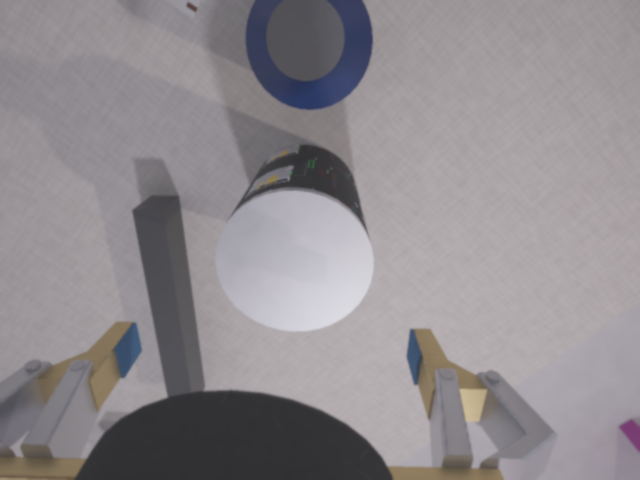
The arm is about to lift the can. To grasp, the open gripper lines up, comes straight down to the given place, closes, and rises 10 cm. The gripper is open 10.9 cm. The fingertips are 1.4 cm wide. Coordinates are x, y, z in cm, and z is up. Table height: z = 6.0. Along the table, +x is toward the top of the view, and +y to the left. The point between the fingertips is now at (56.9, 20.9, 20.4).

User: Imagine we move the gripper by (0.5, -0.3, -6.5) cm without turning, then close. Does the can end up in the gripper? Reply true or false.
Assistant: true
